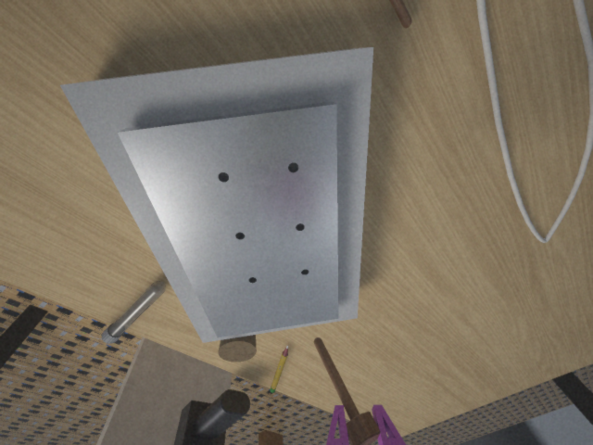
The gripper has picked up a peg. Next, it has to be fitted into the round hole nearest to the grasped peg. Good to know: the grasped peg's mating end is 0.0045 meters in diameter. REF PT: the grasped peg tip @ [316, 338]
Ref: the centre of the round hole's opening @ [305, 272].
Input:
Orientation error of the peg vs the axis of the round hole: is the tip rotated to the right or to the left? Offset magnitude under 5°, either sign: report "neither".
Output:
Left
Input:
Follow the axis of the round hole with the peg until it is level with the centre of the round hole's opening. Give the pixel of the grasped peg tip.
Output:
[304, 272]
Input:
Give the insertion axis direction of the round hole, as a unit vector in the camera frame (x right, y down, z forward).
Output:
[-0.11, -0.55, 0.83]
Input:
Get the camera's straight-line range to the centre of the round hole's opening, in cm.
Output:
17.1 cm
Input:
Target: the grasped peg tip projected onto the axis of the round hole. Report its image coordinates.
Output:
[317, 337]
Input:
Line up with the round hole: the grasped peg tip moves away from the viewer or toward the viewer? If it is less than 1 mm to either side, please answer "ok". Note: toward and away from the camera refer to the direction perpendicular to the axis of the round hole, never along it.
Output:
ok
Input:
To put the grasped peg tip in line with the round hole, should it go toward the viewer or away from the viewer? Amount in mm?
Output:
0 mm
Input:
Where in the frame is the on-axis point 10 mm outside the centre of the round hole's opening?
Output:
[307, 283]
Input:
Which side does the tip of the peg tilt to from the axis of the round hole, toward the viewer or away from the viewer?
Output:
Toward
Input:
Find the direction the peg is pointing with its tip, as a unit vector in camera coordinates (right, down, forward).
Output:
[-0.37, -0.53, 0.76]
